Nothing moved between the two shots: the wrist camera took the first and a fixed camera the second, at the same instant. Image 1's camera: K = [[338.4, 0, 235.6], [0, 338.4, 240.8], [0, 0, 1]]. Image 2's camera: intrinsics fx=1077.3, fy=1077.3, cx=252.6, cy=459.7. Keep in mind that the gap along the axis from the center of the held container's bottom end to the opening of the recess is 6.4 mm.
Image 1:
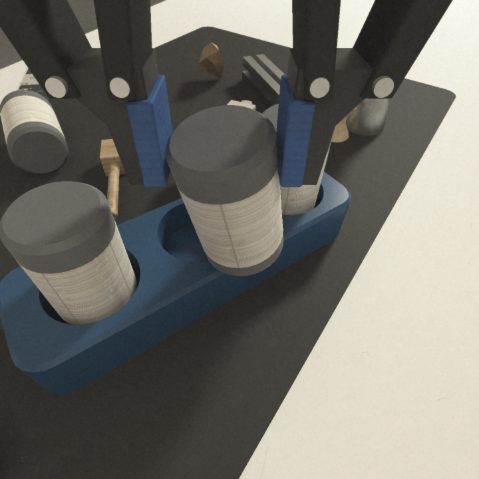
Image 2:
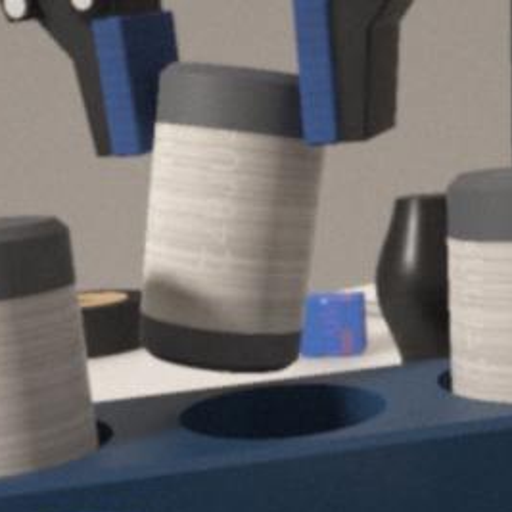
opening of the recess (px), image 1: (200,228)
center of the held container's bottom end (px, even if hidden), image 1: (244,243)
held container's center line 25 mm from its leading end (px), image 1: (234,205)
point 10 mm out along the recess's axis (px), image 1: (199,213)
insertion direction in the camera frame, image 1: [-0.02, 0.65, 0.76]
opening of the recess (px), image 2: (281,409)
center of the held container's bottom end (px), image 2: (218,357)
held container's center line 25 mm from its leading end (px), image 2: (230,235)
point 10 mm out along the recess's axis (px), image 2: (277,357)
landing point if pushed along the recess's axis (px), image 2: (221,387)
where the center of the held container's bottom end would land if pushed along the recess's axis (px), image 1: (243,253)

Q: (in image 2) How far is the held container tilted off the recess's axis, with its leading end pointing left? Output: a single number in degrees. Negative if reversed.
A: 11

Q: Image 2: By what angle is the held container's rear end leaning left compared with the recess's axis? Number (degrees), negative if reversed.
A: -11

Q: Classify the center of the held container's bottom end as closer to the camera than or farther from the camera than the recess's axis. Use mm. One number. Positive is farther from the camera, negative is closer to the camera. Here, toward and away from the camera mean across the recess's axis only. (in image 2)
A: 22

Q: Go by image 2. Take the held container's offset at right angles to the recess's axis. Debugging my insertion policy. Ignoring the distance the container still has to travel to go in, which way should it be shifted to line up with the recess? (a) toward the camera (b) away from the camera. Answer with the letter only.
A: a
